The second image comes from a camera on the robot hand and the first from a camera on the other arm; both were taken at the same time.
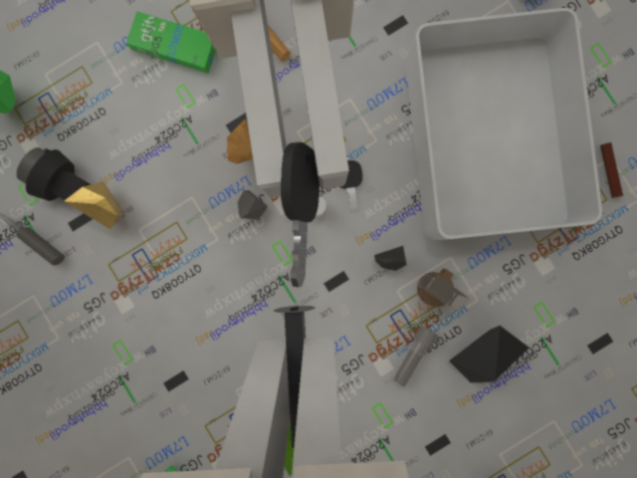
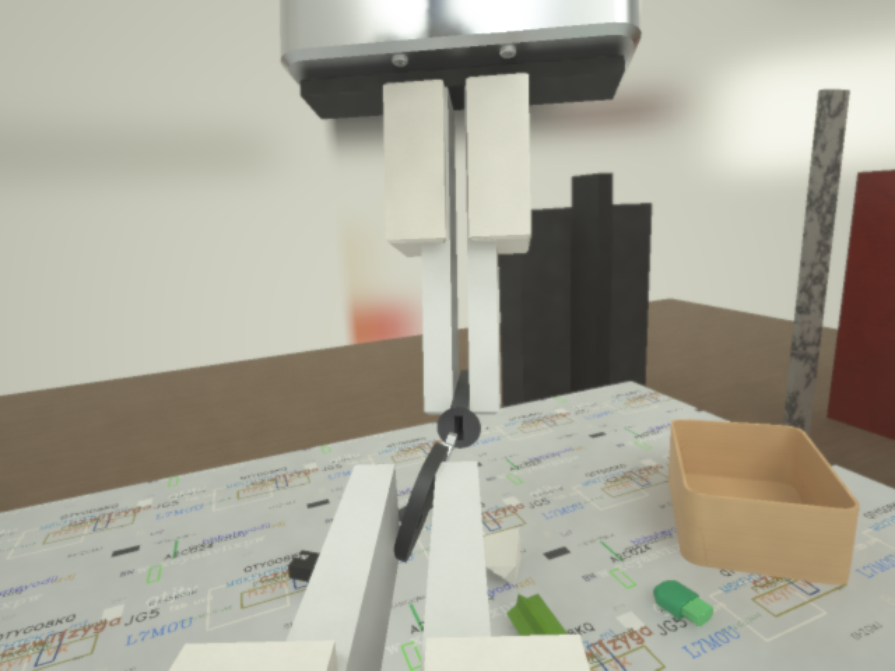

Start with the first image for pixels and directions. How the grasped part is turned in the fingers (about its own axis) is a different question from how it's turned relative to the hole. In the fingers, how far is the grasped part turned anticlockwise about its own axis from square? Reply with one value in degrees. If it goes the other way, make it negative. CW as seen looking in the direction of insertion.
-19
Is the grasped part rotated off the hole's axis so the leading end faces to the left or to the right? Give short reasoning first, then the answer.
Leading end at (297, 286)
30 mm back along its center line: (301, 196)
If it were straight, that would be at (291, 196)
The difference has a component of 9.6 px to the right
At about 3.02 px/mm, that's 9.6 / 3.02 = 3.2 mm
Its back end leans asin(3.2 / 30) = 6° that way, so its leading end points to the left
Final answer: left
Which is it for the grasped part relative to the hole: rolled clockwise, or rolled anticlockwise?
clockwise
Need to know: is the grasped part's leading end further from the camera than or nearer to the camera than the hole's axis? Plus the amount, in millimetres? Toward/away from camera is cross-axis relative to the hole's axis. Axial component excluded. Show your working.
The first image: leading end at (297, 286), hole at (294, 309)
The second image: leading end at (452, 439), hole at (458, 427)
Let g be the gap along the axis, d the offset away from the first image's camera, and s the offset to the right in the first image
s ≈ 1.3 mm
In the first image it looks 7.2 mm out along the axis: 0.99 g + 0.15 d = 7.2
In the second image it looks 3.8 mm out along the axis: 0.41 g + 0.86 d + 0.3 s = 3.8
Solving: g = 7.2 mm, d = 0.5 mm
Final answer: further, 0.5 mm
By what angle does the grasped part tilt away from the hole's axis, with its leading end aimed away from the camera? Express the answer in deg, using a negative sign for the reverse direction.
1
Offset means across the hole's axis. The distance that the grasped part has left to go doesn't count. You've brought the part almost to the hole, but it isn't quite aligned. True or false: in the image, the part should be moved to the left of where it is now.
True
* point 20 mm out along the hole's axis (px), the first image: (290, 248)
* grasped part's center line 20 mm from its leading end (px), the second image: (436, 471)
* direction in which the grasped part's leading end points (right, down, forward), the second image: [0.22, -0.23, 0.95]
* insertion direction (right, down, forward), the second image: [0.11, -0.24, 0.96]
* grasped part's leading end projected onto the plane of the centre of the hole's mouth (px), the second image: (454, 429)
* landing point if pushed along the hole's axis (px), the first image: (298, 308)
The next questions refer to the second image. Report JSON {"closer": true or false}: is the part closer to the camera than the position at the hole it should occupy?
{"closer": false}
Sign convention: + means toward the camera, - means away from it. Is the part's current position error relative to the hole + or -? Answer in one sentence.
The error is -.
